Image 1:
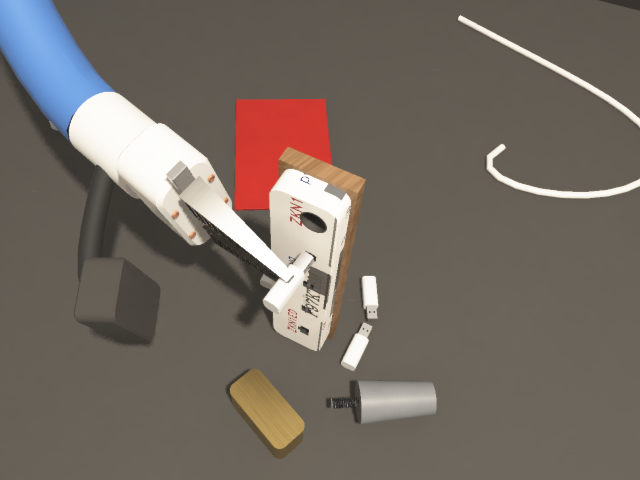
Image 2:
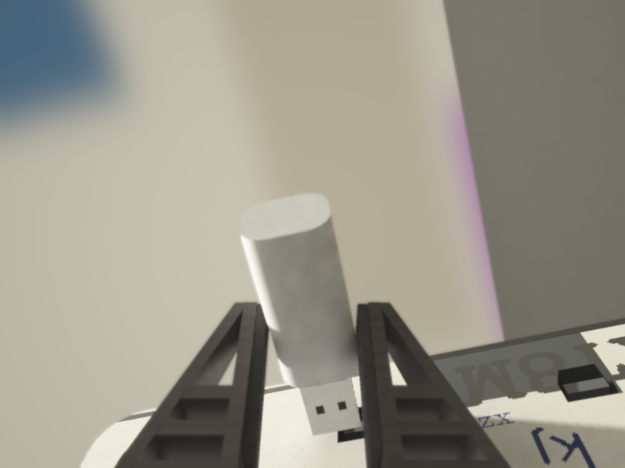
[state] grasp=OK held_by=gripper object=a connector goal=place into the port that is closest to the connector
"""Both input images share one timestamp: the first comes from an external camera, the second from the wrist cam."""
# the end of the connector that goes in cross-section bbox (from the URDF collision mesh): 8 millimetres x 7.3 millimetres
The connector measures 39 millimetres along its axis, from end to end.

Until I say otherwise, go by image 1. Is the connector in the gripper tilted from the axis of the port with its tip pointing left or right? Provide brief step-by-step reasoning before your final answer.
Tip at (308,256)
30 mm back along its center line: (279,295)
If it were straight, that would be at (284,296)
The difference has a component of 4.9 px left
At about 1.75 px/mm, that's 4.9 / 1.75 = 2.8 mm
Its rear end leans asin(2.8 / 30) = 5° that way, so its tip points right
So: right
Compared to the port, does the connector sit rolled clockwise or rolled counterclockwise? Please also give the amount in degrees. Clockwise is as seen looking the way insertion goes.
counterclockwise, 5°
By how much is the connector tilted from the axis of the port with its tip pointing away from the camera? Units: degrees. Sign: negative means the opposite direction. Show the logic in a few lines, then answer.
If it were straight, the connector would be seen about 62° from end-on
It's seen about 67° from end-on
Its rear end leans 67 - 62 = 5° away from the camera, so its tip points toward the camera
So: -5
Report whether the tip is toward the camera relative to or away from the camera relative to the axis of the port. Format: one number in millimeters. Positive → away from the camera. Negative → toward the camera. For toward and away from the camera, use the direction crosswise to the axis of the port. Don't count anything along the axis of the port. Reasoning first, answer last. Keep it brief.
Image 1: tip at (308,256), port at (310,256)
Image 2: tip at (335,414), port at (361,422)
Let g be the gap along the axis, d the offset away from image 1's camera, and s the offset to the right in image 1
s ≈ -0.9 mm
In image 1 it looks 0.4 mm out along the axis: 0.88 g + 0.47 d = 0.4
In image 2 it looks -3.9 mm across the axis (right is positive): 0.92 d + 0.38 s = -3.9
Solving: g = 2.5 mm, d = -3.9 mm
So: -3.9
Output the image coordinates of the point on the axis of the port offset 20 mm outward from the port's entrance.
(295,282)
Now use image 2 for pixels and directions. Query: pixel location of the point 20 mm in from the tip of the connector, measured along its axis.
(311,323)
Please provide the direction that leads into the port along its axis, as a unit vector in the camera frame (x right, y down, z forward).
[0.26, 0.89, 0.39]
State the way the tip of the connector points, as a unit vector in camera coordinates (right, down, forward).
[0.19, 0.85, 0.49]
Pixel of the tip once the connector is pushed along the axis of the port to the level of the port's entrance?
(338,426)
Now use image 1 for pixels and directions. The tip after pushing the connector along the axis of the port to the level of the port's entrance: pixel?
(310,253)
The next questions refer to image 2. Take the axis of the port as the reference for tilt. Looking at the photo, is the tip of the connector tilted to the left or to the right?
To the left.
